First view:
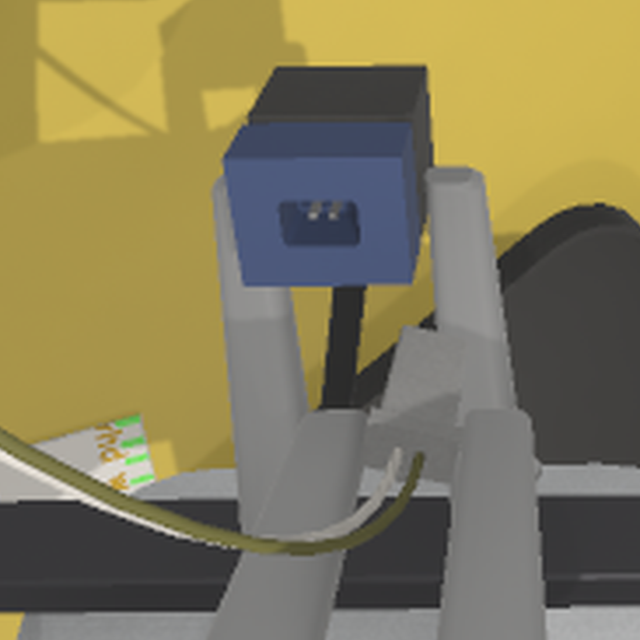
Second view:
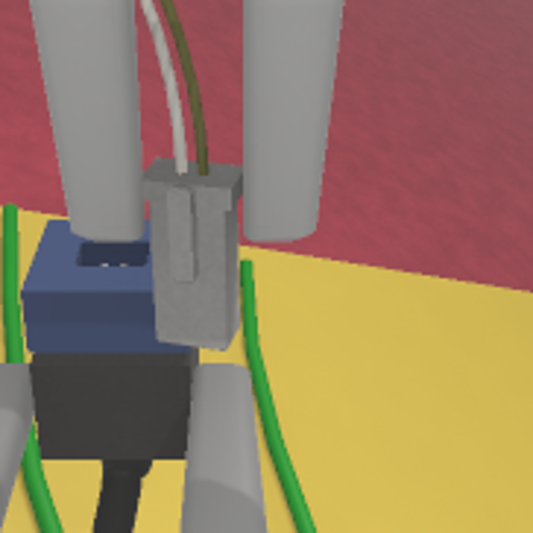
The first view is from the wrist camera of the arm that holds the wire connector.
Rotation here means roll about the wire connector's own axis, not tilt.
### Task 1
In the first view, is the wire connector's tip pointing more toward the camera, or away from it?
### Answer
away
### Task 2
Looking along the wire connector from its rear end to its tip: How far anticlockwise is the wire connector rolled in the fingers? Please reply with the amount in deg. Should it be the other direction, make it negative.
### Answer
-15.5
